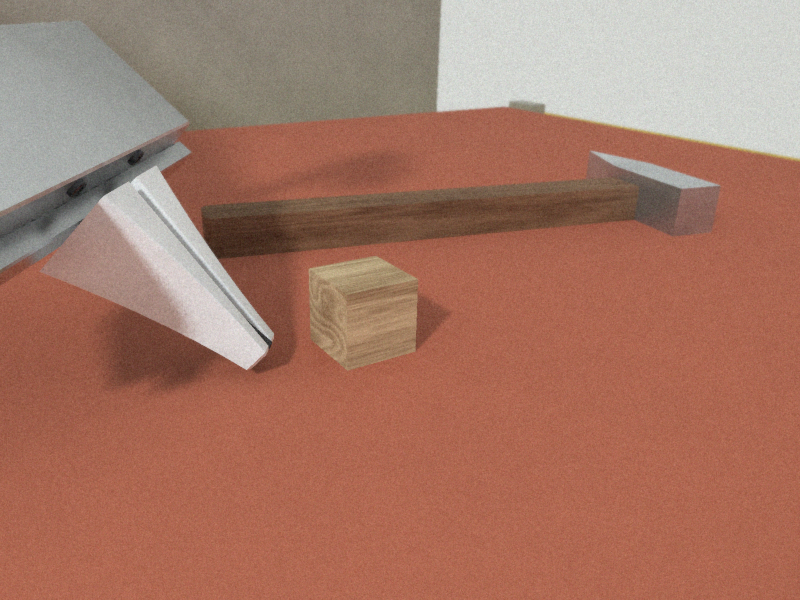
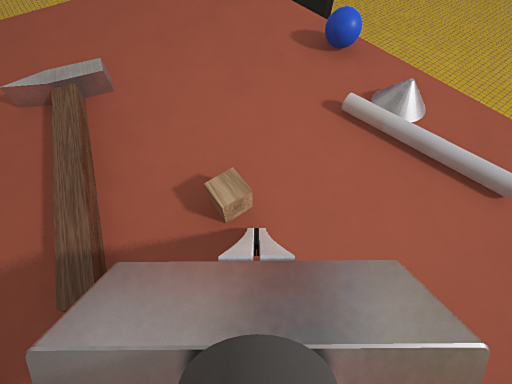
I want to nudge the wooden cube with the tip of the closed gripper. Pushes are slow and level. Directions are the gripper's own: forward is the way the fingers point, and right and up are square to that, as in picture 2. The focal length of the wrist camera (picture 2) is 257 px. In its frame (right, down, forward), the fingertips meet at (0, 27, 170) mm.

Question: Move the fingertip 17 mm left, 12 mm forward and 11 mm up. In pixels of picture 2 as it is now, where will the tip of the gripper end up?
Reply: (231, 211)

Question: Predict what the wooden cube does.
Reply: It slides, and turns clockwise by about 20° (seen from above).

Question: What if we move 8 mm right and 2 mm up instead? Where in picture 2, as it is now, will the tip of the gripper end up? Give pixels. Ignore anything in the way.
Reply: (267, 230)

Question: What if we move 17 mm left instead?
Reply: (231, 233)

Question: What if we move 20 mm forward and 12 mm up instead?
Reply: (256, 206)
